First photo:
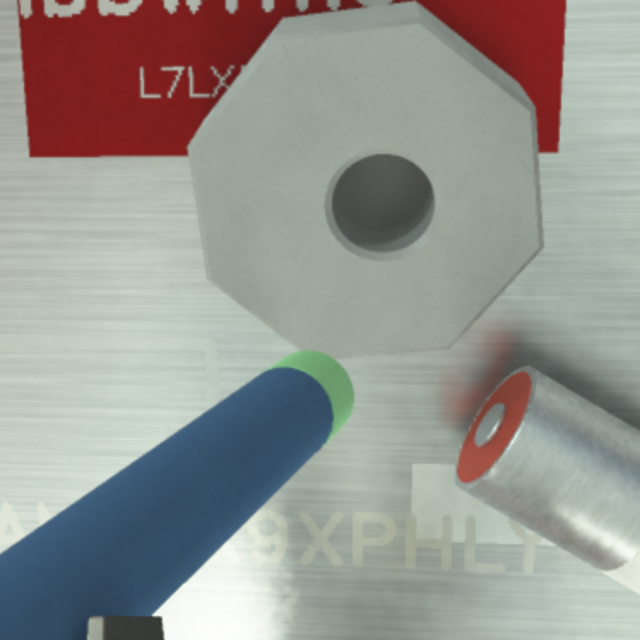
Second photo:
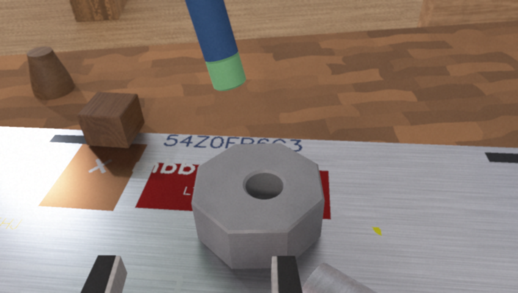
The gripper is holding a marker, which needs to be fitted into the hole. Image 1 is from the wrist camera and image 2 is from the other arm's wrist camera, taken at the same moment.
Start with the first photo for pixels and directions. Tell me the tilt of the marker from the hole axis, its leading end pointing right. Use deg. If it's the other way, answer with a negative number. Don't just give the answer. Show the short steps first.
Leading end at (312, 392)
50 mm back along its center line: (199, 485)
If it were straight, that would be at (296, 551)
The difference has a component of 98.2 px left
At about 7.92 px/mm, that's 98.2 / 7.92 = 12.4 mm
Its rear end leans asin(12.4 / 50) = 14° that way, so its leading end points right
=> 14
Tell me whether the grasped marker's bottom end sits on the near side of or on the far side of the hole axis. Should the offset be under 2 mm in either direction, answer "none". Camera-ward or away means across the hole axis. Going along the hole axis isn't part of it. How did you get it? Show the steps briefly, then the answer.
The first photo: leading end at (312, 392), hole at (383, 205)
The second photo: leading end at (230, 85), hole at (264, 183)
Let g be the gap along the axis, d the offset away from the first photo's camera, and s the offset to the right in the first photo
s ≈ -11.9 mm
In the first photo it looks 29.8 mm out along the axis: 0.26 g + 0.96 d + 0.08 s = 29.8
In the second photo it looks 43.1 mm out along the axis: 0.72 g - 0.69 d - 0.1 s = 43.1
Solving: g = 70.6 mm, d = 12.9 mm
=> Far side
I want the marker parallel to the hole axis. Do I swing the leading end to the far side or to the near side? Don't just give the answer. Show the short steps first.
Leading end at (312, 392)
50 mm back along its center line: (199, 485)
If it were straight, that would be at (296, 551)
The difference has a component of 51.6 px to the near side
At about 7.06 px/mm, that's 51.6 / 7.06 = 7.3 mm
Its rear end leans asin(7.3 / 50) = 8° that way, so its leading end points to the far side
=> Near side
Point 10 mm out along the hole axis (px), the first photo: (383, 218)
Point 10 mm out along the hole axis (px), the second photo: (264, 170)
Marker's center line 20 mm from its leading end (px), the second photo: (216, 40)
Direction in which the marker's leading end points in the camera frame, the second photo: [0.25, 0.85, 0.45]
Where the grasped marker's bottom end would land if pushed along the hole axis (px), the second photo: (239, 198)
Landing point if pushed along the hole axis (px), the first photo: (325, 262)
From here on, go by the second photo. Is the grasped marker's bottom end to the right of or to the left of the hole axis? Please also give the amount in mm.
14.0 mm left
